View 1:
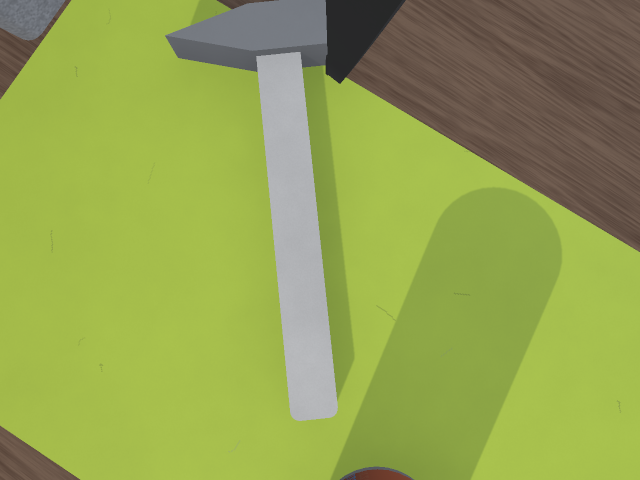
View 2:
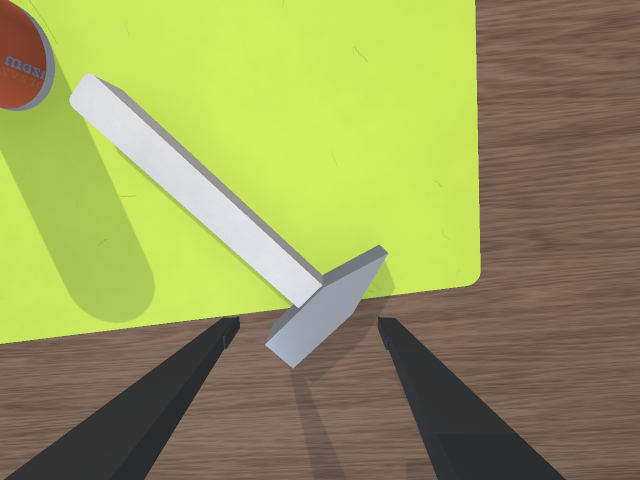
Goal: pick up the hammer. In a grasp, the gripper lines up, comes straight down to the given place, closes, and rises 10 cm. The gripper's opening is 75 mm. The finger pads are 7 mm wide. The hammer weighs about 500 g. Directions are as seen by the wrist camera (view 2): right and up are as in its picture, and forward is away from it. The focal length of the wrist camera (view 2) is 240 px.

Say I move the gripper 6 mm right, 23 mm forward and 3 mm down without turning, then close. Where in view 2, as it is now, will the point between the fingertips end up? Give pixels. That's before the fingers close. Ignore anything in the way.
(319, 315)

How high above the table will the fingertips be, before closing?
33 mm

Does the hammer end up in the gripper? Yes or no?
No

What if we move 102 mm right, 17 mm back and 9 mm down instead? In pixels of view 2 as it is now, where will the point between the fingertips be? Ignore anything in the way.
(522, 353)

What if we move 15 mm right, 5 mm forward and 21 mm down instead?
(334, 356)

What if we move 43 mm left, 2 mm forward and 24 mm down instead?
(231, 364)

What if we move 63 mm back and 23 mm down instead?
(297, 478)

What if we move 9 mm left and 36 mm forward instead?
(297, 304)

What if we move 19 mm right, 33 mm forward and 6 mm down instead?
(338, 314)

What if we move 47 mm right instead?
(395, 322)
